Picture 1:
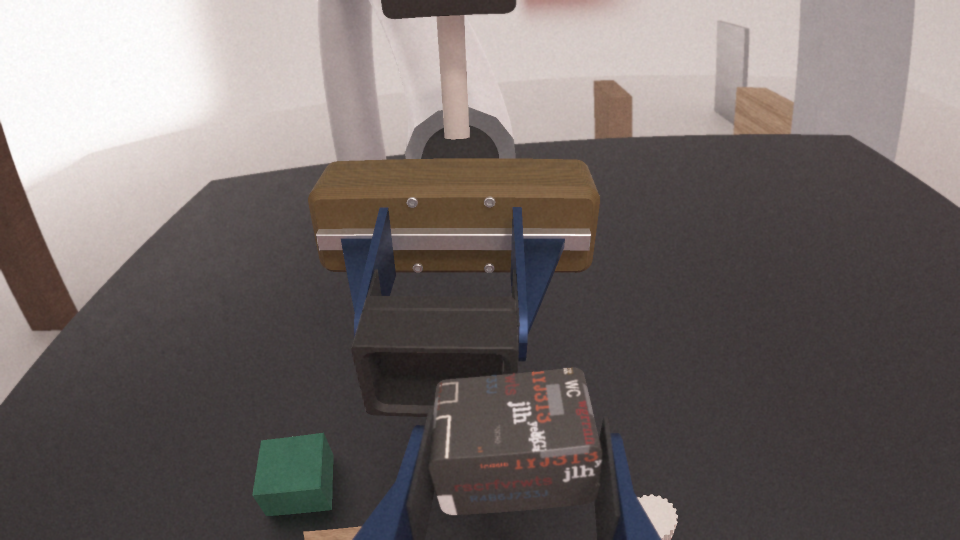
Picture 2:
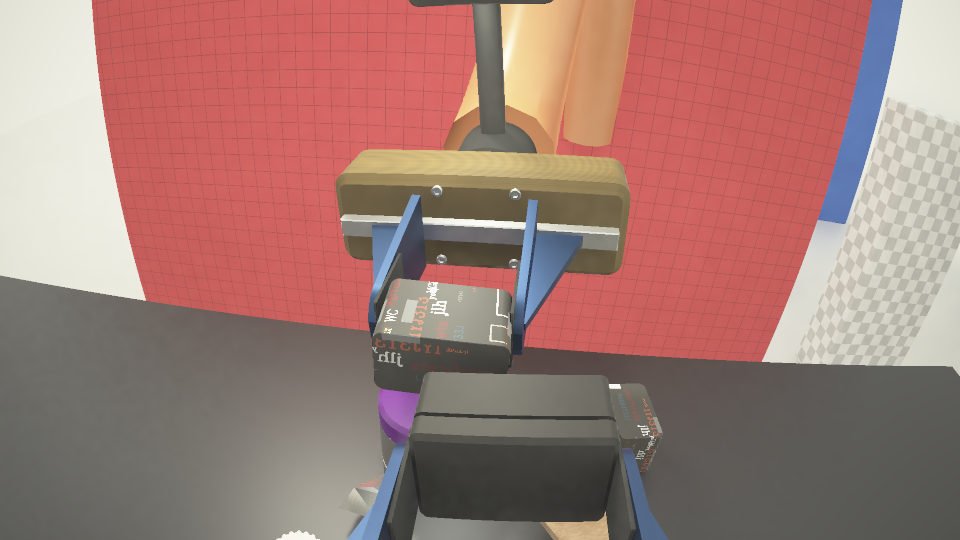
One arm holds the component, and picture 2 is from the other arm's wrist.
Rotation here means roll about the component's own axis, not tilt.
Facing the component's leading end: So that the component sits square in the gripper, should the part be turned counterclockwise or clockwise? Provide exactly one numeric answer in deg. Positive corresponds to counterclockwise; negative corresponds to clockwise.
6

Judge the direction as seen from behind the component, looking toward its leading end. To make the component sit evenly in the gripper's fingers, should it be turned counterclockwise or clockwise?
Clockwise

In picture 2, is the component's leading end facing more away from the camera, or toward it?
Toward
